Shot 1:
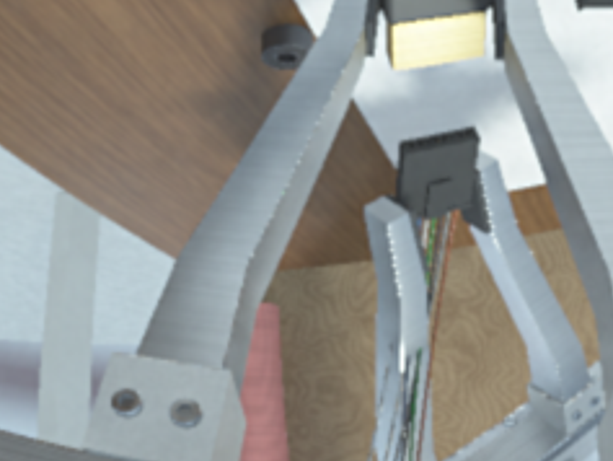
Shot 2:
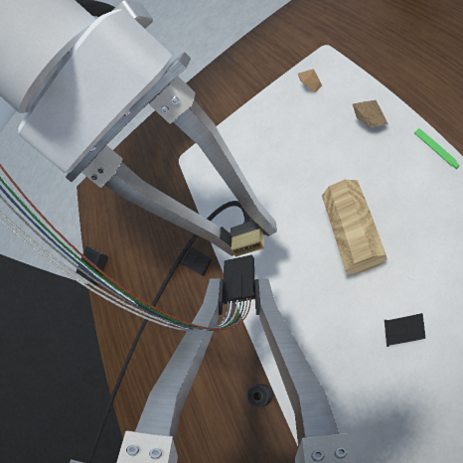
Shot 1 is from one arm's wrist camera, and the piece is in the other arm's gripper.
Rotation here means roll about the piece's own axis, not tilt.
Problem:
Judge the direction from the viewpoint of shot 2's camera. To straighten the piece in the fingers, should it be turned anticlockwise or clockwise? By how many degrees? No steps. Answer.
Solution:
clockwise, 21°
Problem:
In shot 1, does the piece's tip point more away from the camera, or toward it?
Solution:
toward
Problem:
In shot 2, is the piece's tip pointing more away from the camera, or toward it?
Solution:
away
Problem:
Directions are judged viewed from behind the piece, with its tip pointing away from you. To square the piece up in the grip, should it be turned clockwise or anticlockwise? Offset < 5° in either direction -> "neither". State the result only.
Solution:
clockwise
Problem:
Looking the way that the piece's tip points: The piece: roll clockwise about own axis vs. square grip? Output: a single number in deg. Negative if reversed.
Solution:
-21
